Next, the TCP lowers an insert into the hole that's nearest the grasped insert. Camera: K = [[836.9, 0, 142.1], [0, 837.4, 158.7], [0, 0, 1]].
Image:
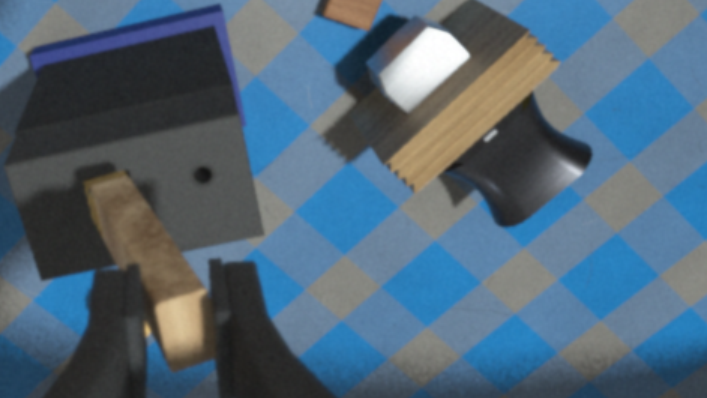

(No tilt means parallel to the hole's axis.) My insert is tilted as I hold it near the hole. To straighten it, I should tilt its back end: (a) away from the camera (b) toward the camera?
a
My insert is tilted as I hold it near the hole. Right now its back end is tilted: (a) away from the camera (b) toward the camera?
b
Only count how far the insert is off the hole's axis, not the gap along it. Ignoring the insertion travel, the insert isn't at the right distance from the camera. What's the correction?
Move it farther from the camera.
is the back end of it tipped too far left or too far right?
right
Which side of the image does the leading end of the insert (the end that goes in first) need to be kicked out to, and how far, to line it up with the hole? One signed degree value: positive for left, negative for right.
-14°
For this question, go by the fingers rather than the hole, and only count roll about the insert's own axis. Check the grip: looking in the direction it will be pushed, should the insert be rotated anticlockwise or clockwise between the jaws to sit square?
It should be rotated clockwise between the jaws.
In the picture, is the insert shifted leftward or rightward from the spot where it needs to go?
It's shifted leftward.
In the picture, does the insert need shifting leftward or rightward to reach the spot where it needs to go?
It needs shifting rightward.
